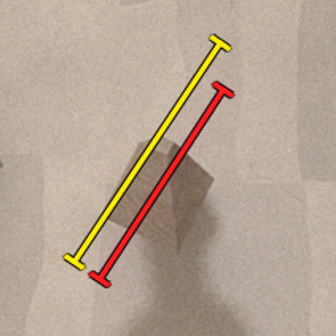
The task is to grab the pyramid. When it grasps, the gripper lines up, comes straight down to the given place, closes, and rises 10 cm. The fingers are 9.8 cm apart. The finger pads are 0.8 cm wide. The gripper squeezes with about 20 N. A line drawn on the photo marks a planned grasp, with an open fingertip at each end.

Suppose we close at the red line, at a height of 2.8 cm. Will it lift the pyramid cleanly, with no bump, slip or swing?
Yes
